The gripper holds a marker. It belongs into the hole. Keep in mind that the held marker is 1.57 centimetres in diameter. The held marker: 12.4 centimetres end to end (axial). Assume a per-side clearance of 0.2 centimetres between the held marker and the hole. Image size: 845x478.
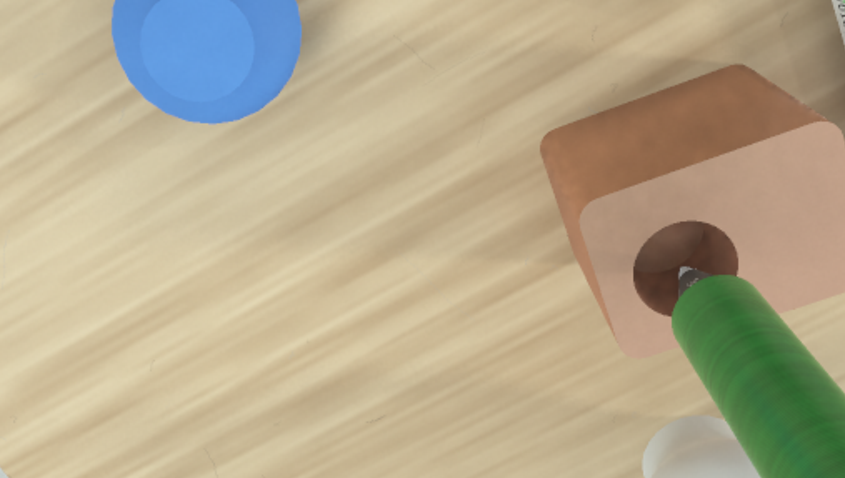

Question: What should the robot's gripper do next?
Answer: It's lined up and straight, so guide it straight in.
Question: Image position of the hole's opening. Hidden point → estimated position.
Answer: [685, 270]
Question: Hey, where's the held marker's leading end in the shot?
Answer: [683, 270]
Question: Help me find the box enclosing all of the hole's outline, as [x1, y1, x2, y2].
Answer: [633, 220, 738, 317]
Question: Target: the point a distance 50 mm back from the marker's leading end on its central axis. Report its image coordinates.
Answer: [779, 402]
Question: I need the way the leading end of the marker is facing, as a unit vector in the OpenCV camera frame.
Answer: [-0.01, -0.38, 0.93]
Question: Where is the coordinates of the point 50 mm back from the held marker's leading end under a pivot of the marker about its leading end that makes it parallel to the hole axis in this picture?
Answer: [777, 402]
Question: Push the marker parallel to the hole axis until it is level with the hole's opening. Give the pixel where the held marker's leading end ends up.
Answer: [682, 267]
